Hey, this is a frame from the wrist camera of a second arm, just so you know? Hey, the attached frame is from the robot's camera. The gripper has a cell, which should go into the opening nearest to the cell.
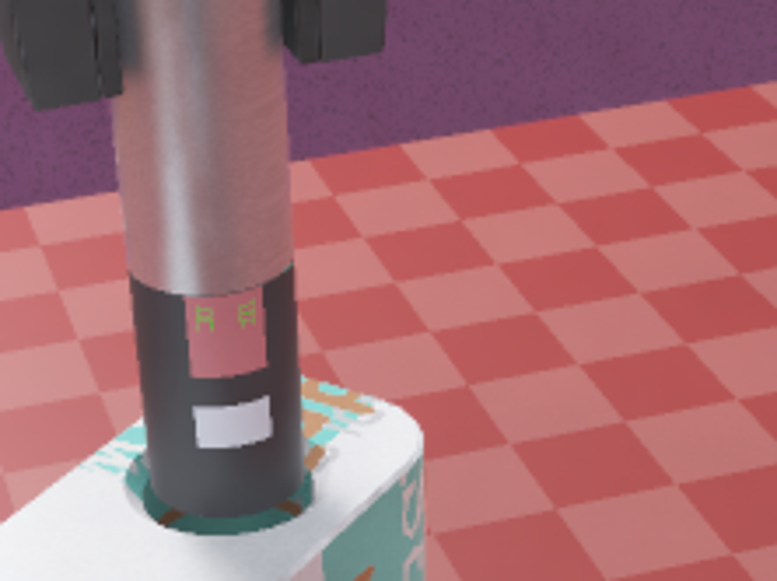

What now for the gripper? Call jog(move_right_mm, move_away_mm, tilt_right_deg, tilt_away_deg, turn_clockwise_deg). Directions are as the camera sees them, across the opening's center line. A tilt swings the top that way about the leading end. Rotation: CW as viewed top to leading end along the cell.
jog(-0.1, 0.4, 0, 0, 0)
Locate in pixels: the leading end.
(228, 476)
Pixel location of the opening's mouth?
(227, 476)
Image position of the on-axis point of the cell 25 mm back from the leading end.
(213, 287)
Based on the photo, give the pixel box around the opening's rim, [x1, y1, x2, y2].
[140, 430, 314, 525]
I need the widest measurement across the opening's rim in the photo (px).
175
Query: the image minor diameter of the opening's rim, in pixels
95
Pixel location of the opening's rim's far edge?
(223, 430)
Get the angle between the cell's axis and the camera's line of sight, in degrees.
57
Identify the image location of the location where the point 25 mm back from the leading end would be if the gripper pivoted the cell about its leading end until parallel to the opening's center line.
(212, 286)
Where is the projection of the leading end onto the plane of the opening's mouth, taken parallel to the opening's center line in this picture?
(228, 478)
